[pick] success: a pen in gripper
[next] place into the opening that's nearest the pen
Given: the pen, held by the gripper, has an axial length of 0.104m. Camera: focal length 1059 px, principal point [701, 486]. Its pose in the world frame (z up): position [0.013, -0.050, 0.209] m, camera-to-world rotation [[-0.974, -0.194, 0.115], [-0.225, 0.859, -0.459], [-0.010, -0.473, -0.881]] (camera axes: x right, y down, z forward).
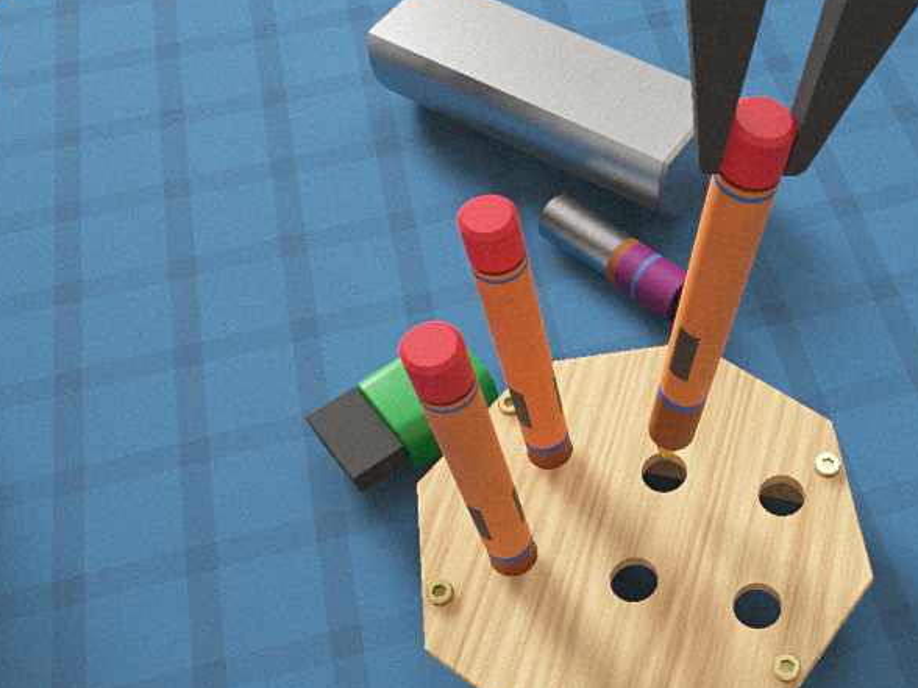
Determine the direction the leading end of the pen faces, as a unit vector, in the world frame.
[0.18, 0.05, -0.98]
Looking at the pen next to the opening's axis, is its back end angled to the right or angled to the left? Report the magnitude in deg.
11 deg right
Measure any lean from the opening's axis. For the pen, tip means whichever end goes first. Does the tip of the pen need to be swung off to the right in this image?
Yes.
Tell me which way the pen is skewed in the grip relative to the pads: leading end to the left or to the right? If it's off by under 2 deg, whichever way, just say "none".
none
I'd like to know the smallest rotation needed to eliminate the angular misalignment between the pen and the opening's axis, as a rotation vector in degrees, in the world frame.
[-3, 10, 0]
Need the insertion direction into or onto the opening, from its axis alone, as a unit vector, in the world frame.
[0.00, 0.00, -1.00]
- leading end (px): [663, 458]
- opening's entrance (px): [664, 472]
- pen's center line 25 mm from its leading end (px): [680, 401]
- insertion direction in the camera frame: [0.01, 0.47, 0.88]
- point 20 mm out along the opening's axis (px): [660, 429]
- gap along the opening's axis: 6.7 mm
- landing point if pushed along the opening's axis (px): [664, 472]
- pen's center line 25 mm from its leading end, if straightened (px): [658, 400]
